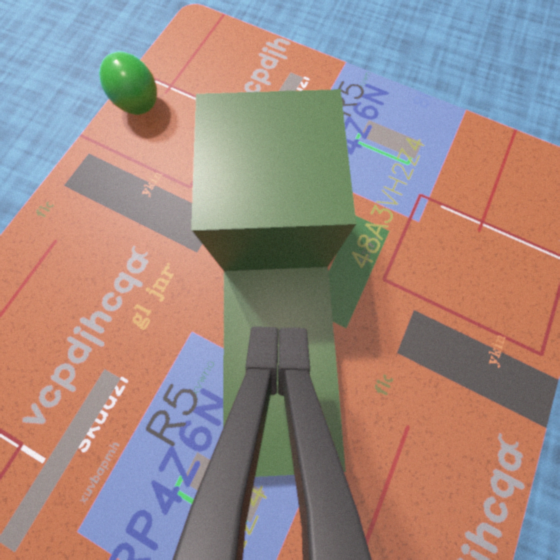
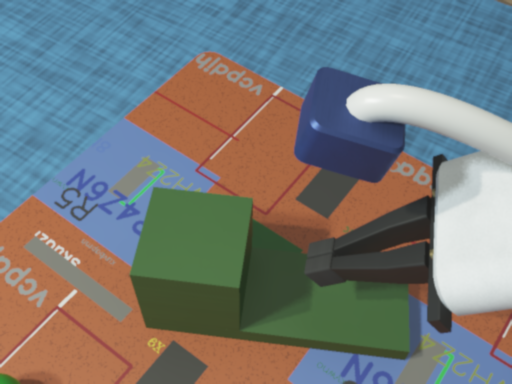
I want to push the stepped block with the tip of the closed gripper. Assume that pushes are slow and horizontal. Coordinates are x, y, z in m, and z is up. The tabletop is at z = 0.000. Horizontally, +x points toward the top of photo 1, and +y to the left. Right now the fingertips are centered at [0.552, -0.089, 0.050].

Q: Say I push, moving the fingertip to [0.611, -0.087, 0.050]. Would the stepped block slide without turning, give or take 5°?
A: Yes

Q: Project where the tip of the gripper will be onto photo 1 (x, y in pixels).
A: [273, 195]

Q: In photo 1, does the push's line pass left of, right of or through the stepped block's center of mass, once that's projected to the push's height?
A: Through it

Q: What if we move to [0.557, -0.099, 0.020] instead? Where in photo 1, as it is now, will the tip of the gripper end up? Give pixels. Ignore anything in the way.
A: [298, 331]

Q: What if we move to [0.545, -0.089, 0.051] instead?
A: [278, 362]

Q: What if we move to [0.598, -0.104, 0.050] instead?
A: [316, 224]

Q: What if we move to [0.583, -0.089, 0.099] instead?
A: [278, 191]

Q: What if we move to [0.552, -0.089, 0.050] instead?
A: [278, 339]

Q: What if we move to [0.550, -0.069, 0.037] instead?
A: [229, 345]

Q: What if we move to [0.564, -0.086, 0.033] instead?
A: [272, 312]
